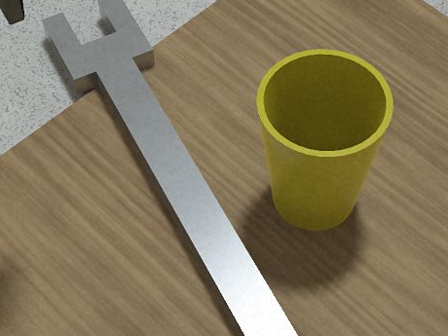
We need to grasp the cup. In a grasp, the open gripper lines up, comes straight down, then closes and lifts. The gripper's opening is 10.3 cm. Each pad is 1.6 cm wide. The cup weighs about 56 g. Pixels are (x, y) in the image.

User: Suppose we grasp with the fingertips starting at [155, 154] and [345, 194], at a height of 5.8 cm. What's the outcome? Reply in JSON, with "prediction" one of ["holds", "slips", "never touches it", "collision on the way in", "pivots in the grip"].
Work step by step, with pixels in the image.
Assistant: Way in: a finger hits the cup at [354, 151].
Answer: {"prediction": "collision on the way in"}
